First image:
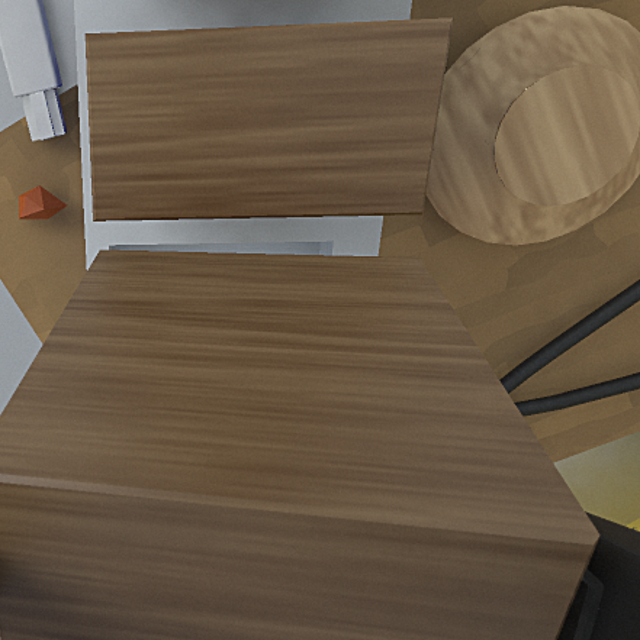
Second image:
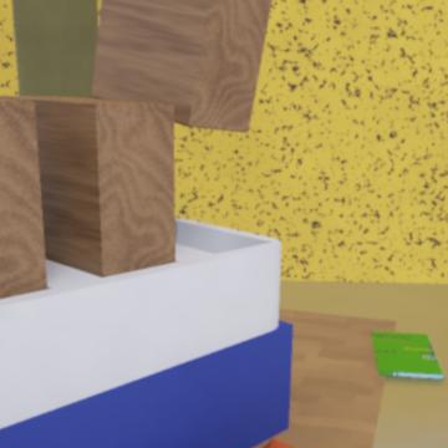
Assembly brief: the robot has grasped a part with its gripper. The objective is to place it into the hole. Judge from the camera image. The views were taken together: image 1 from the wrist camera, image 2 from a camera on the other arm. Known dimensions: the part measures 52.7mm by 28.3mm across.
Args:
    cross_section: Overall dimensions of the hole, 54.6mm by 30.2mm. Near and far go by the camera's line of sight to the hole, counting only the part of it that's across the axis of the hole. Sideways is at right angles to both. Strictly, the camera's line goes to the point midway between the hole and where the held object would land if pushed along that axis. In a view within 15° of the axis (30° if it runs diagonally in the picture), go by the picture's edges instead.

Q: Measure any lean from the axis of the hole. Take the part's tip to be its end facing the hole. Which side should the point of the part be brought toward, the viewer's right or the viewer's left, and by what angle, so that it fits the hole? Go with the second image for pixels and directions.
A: The viewer's right, 9°

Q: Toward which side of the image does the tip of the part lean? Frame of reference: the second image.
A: Left

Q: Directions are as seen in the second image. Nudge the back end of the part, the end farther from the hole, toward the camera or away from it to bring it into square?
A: Away from it

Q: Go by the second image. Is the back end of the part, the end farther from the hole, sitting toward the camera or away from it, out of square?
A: Toward the camera

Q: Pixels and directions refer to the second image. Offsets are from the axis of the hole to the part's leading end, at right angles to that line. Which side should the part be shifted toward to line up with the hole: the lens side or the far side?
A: the far side

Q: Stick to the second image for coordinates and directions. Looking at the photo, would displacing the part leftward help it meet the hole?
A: No

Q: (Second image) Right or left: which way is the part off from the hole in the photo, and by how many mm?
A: Left, 9.2 mm

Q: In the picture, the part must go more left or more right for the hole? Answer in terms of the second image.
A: More right
